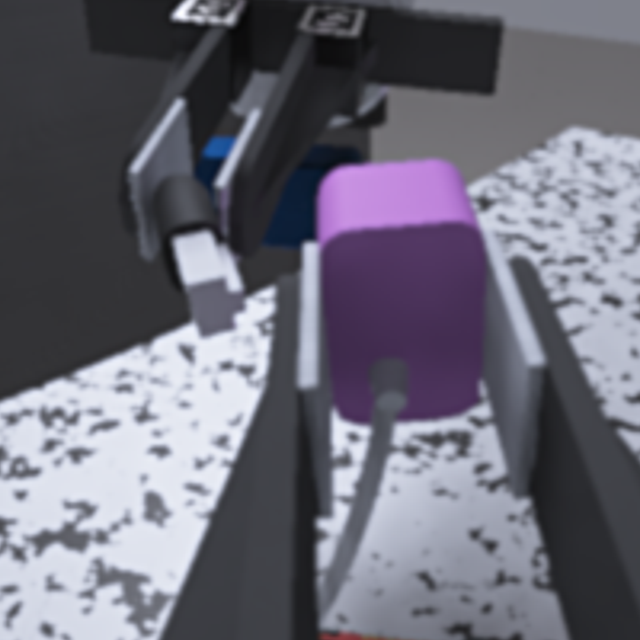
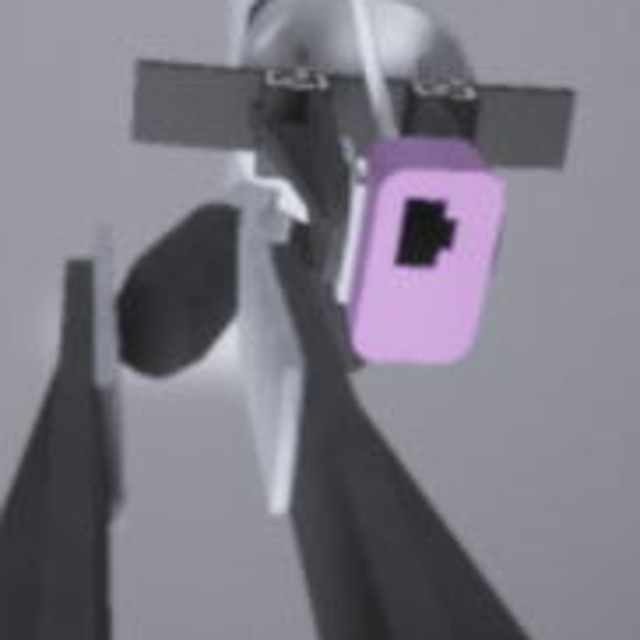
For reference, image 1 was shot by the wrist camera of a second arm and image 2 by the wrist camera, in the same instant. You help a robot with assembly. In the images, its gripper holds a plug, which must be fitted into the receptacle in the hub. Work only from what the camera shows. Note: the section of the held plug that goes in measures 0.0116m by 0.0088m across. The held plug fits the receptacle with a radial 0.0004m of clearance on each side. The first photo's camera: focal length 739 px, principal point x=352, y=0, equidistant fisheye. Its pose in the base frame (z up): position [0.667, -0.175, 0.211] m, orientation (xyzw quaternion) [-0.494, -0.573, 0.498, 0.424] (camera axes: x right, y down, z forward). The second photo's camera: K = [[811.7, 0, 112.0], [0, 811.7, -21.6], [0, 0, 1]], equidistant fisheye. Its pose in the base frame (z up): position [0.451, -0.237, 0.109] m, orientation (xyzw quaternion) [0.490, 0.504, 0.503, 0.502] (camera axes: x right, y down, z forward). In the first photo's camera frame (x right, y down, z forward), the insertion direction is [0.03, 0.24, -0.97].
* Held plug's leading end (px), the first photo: x=212, y=309
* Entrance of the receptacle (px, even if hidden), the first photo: x=379, y=300
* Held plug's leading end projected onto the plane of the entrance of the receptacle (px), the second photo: x=256, y=212
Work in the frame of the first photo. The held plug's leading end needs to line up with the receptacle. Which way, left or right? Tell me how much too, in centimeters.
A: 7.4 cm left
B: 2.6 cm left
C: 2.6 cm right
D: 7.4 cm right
C
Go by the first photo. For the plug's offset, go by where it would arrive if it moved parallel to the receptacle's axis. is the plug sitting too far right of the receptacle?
no
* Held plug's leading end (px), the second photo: x=256, y=217
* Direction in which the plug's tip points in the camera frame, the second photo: [0.47, -0.09, 0.88]
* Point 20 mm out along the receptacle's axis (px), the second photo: x=446, y=291
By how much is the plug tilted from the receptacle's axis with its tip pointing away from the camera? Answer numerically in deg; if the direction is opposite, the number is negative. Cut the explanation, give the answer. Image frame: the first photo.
-2
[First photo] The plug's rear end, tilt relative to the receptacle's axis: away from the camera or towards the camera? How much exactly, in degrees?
2° away
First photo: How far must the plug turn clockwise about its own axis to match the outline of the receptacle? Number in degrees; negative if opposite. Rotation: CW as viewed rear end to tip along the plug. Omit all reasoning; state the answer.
-2
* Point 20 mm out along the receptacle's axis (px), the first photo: x=372, y=233
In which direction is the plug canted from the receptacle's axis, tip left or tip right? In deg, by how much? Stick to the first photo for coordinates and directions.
18° right
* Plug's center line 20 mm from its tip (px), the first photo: x=193, y=246
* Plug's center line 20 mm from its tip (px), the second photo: x=208, y=269
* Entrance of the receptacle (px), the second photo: x=421, y=233
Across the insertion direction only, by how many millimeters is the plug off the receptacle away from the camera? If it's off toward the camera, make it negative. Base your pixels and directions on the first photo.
+6 mm
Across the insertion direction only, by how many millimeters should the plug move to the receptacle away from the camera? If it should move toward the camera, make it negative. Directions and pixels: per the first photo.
-6 mm
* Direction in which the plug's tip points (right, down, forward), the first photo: [0.34, 0.22, -0.91]
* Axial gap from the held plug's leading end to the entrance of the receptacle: 0.2 cm
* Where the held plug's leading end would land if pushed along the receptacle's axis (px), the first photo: x=210, y=317
